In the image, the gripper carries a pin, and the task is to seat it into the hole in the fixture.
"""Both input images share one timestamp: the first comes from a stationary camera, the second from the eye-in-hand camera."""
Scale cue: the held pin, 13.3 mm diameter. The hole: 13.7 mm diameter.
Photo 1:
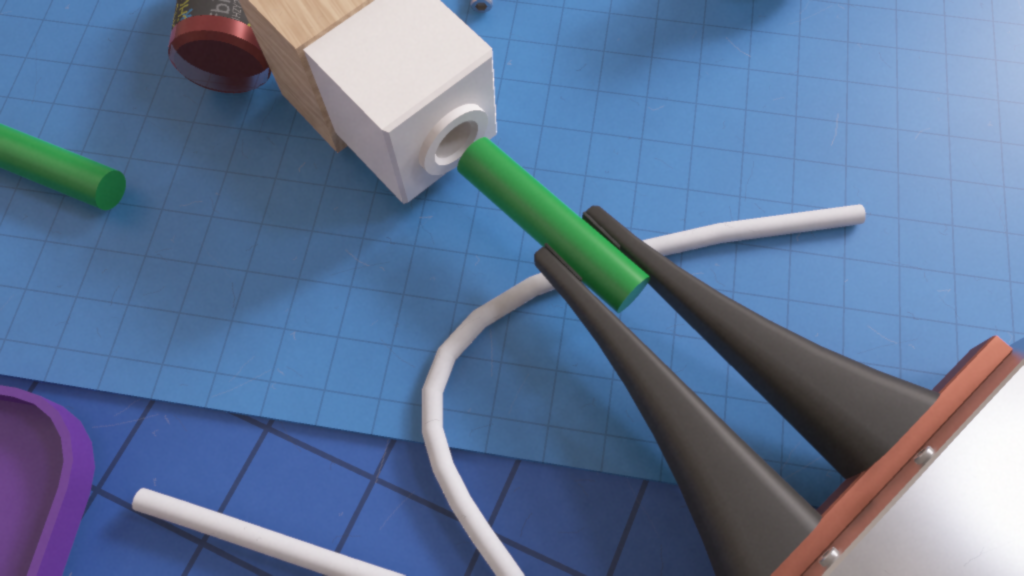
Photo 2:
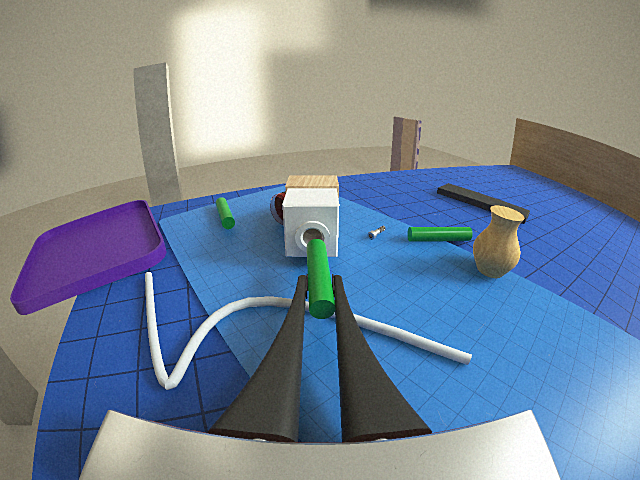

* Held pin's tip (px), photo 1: (473, 155)
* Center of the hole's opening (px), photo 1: (456, 143)
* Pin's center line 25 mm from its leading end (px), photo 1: (533, 208)
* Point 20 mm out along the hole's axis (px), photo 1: (502, 188)
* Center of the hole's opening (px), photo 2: (312, 238)
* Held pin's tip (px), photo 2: (316, 247)
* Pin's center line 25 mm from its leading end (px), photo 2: (318, 267)
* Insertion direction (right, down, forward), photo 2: [0.00, -0.48, 0.88]
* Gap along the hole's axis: 4 mm
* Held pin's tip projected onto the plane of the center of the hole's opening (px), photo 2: (316, 244)
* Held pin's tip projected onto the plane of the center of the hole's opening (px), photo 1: (464, 147)
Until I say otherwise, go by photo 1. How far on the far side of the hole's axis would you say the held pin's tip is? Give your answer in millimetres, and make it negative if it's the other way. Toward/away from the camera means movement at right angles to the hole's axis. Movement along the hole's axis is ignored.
6
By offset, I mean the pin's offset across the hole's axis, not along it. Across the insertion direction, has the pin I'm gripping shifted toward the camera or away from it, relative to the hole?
It has shifted away from the camera.
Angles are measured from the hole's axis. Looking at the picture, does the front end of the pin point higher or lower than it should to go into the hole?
lower
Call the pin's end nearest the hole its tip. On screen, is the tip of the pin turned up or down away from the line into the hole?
down
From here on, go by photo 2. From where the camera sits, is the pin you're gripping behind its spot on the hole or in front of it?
Behind
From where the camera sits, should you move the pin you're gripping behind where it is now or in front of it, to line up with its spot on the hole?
In front
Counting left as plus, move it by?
3 mm
